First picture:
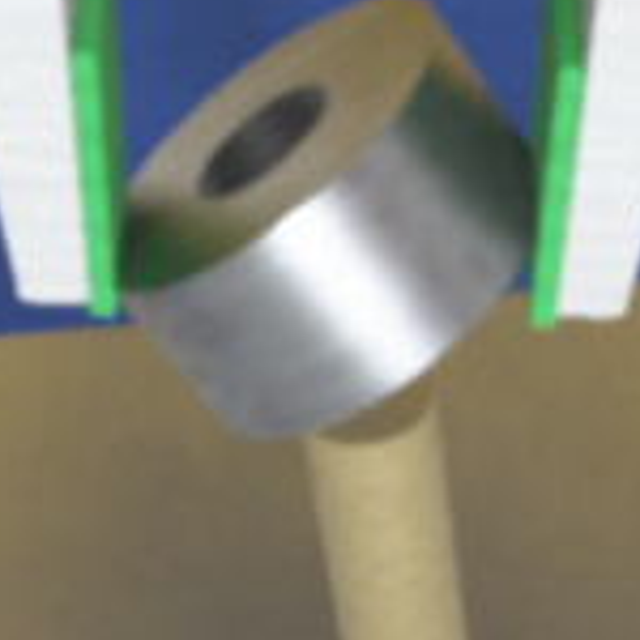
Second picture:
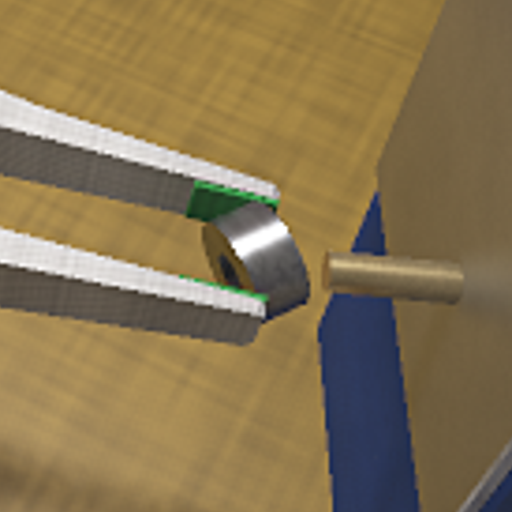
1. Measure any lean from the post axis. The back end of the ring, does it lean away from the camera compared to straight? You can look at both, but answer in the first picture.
Yes

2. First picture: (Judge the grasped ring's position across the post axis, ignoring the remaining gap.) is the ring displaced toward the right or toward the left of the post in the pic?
toward the right

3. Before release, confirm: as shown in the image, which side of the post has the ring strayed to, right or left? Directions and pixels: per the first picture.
Right

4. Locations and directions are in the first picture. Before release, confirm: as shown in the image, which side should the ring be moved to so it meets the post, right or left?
Left

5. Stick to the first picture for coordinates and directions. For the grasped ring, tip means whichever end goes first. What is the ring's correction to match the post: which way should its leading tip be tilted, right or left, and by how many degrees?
Left, 27 degrees

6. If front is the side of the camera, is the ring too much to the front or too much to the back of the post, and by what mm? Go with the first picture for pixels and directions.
Too much to the front, 2.1 mm.
